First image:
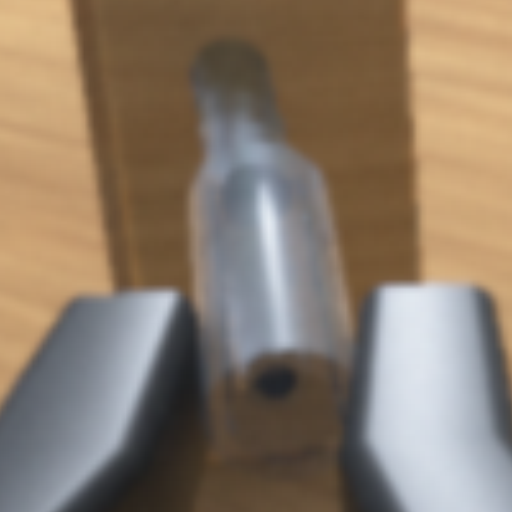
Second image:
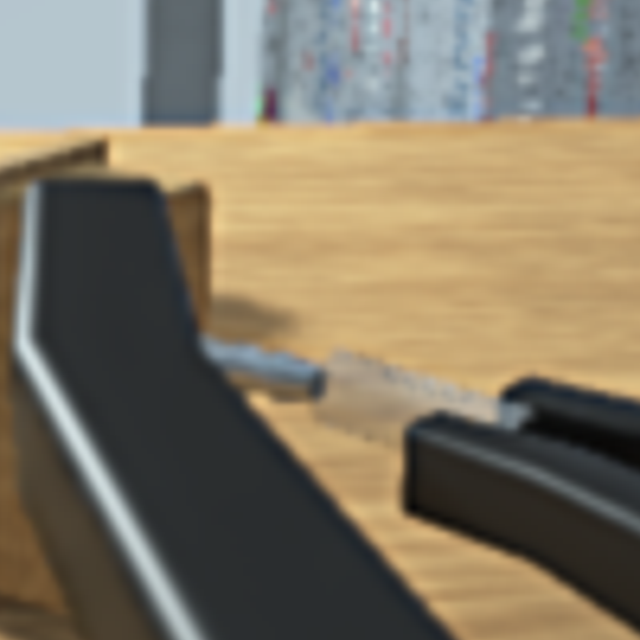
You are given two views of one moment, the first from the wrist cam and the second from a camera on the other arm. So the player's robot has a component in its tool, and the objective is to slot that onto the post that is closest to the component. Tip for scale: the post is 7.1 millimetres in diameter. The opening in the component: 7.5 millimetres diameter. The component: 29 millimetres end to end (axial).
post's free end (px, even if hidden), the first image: (256, 196)
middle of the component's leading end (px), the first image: (258, 201)
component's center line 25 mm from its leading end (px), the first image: (281, 380)
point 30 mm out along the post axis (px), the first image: (295, 380)
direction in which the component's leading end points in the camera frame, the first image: [-0.19, -0.57, 0.80]
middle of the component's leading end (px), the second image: (327, 386)
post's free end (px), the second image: (318, 385)
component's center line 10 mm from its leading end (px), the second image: (391, 407)
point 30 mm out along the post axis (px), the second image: (523, 430)
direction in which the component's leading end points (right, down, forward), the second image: [-0.82, -0.26, 0.50]
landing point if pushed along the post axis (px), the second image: (318, 384)
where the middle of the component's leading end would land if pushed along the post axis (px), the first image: (257, 194)

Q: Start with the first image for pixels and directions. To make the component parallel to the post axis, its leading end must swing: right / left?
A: left

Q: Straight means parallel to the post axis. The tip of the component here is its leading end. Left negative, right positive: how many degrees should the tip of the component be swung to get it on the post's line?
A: -2°

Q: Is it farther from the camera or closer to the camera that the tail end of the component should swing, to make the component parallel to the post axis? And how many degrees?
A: closer, 4°
